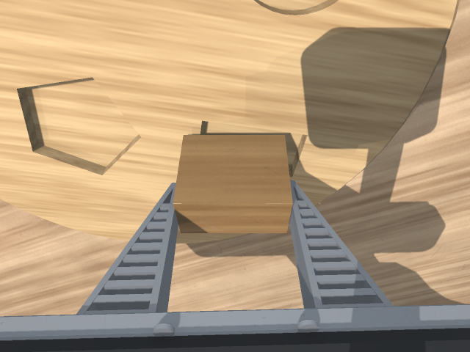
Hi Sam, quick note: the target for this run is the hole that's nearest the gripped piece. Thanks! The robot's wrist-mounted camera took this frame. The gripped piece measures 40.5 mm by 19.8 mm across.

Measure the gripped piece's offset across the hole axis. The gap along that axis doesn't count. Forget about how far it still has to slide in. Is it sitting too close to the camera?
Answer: Yes
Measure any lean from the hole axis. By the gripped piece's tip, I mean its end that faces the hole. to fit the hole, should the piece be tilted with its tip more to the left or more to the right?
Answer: left
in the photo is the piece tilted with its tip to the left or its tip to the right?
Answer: right
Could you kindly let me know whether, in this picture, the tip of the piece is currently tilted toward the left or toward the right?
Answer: The tip is tilted toward the right.
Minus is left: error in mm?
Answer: -6.8 mm
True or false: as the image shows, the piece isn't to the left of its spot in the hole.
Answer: False
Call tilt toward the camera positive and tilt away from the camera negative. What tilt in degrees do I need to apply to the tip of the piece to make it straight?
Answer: -10.1°
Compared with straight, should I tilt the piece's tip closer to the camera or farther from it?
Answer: Farther from the camera.
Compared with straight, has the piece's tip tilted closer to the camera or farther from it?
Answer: Closer to the camera.
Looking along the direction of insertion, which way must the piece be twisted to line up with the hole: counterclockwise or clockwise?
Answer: clockwise
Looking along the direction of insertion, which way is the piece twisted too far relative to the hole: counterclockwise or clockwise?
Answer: counterclockwise
